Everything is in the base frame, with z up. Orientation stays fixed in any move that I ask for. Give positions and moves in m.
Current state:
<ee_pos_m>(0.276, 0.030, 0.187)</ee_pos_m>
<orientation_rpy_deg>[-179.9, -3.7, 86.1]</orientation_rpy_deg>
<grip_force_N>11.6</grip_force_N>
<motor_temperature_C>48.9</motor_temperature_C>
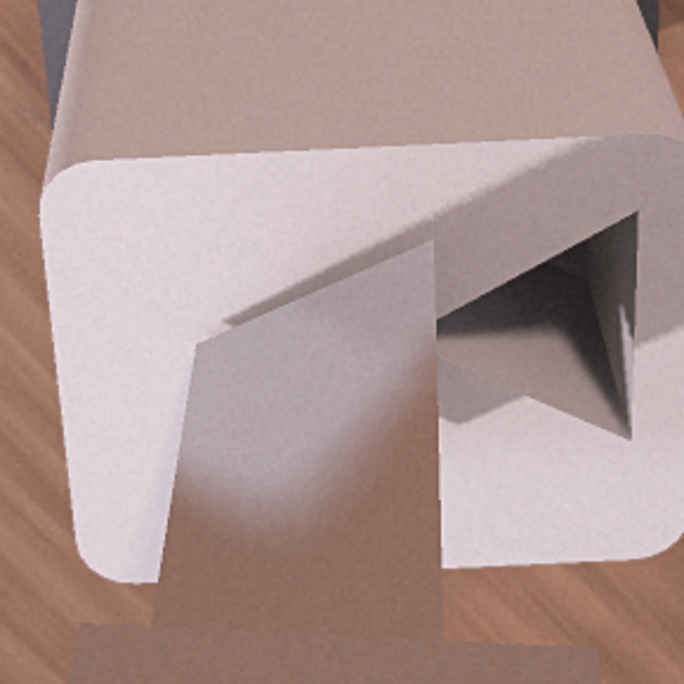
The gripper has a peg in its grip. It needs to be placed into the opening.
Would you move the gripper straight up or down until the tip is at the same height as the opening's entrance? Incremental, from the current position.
(0.000, 0.000, -0.003)

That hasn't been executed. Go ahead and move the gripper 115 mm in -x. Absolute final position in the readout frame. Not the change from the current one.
(0.161, 0.030, 0.187)
